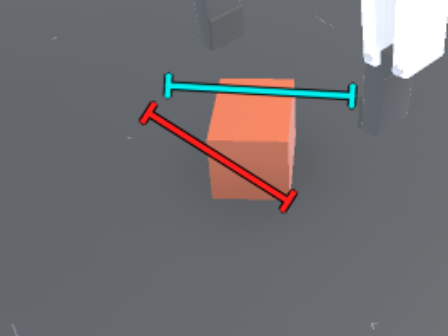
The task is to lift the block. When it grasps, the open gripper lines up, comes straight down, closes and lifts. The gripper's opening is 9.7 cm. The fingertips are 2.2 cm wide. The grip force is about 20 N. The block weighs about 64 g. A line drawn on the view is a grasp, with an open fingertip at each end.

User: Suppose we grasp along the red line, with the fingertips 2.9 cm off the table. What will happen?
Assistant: It slips out as the fingers close.
